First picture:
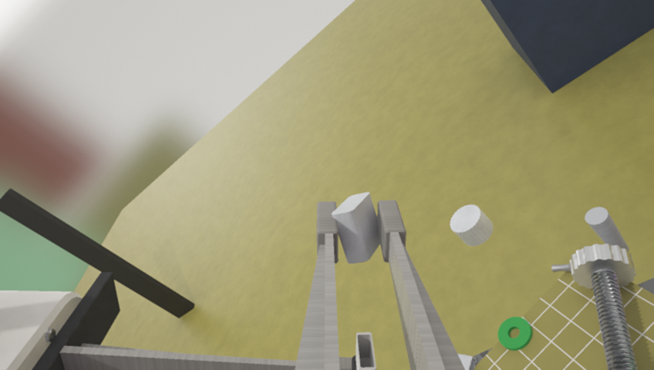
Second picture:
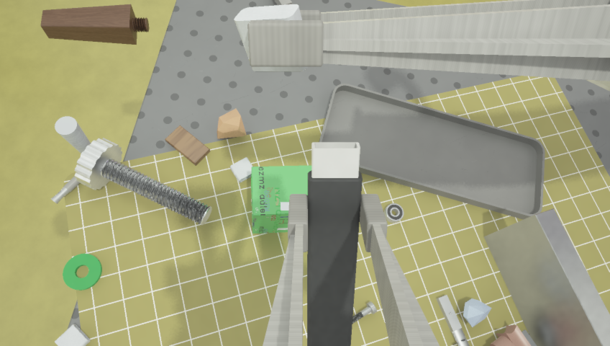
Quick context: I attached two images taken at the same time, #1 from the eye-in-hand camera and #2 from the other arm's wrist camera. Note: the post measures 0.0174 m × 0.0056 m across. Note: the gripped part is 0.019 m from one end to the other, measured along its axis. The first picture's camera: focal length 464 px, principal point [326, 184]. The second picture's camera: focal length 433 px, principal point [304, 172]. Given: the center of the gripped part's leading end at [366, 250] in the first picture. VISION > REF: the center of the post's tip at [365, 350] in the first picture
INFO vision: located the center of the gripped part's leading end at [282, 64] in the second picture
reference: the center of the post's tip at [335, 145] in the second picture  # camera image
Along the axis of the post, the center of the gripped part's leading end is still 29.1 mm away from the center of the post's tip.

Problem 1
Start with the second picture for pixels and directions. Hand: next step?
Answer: Swing the gripped part's back end 13 degrees to the right and 18 degrees away from the viewer, pivoting on its leading end. Turn it 22 degrees anticlockwise, as seen from its back end. Move the gripped part 19 mm to the right and 1 mm toward the viewer. Then push it straight on.
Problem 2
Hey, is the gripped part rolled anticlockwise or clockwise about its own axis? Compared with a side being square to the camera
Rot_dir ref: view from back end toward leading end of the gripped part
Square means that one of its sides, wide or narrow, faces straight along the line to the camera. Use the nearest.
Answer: clockwise
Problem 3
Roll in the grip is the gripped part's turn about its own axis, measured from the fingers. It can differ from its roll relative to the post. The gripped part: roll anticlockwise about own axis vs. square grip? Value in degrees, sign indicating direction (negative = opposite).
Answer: -24
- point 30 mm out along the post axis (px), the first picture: [367, 281]
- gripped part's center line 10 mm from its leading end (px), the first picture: [358, 225]
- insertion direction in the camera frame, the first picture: [0.02, 0.90, 0.43]
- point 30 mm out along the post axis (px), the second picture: [338, 62]
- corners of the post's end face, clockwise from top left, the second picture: [311, 142], [358, 142], [360, 148], [312, 148]
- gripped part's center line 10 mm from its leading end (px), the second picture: [273, 37]
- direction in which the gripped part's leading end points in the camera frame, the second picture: [0.23, 0.69, 0.69]
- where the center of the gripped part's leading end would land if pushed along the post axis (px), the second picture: [284, 143]
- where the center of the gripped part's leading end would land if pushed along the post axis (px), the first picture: [364, 313]
